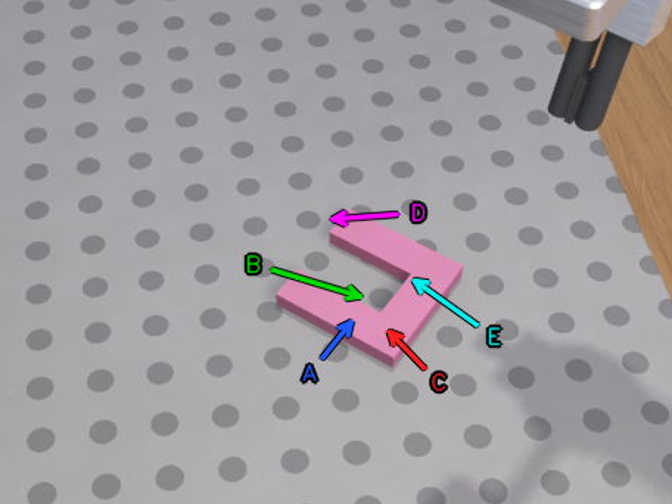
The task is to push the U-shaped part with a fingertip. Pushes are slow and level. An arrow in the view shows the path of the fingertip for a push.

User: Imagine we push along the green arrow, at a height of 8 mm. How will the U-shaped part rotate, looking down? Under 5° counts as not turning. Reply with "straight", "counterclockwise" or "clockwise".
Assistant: counterclockwise
